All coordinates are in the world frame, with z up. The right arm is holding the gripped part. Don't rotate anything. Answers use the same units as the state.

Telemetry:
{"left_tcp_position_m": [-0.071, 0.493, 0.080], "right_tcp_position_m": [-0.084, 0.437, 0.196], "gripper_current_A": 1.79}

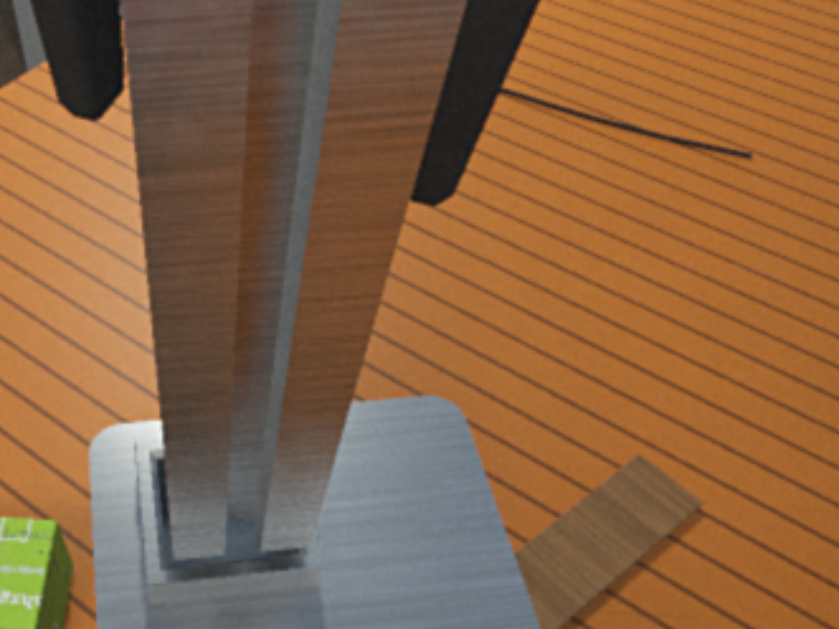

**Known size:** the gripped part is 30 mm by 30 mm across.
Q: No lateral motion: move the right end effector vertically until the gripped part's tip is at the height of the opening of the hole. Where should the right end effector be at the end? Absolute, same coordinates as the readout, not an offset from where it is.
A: [-0.084, 0.437, 0.190]

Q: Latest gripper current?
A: 1.79 A
